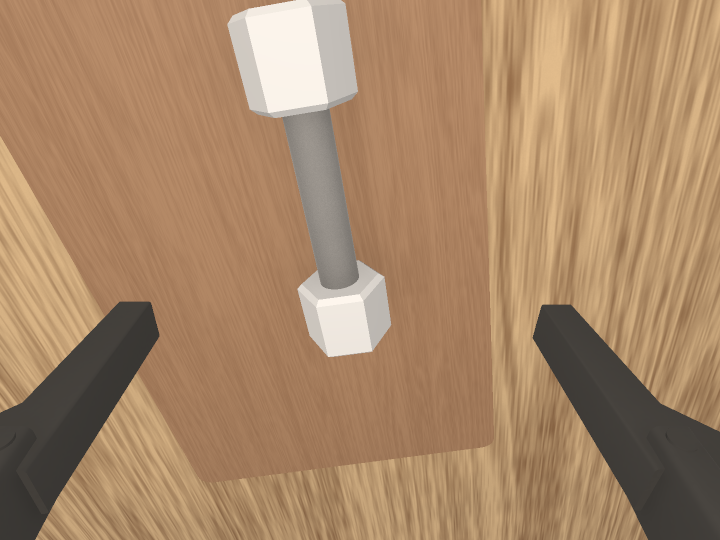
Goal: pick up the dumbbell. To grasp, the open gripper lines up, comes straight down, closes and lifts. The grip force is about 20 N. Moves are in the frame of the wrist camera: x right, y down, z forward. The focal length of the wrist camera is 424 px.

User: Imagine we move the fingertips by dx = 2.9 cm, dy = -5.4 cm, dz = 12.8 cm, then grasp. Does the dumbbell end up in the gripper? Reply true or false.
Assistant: false

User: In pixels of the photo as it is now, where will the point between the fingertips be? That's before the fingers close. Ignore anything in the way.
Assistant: (405, 197)

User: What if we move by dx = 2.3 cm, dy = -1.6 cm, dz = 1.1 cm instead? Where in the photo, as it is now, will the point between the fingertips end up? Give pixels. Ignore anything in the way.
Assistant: (430, 261)

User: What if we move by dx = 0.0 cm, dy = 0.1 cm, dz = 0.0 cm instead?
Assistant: (348, 323)
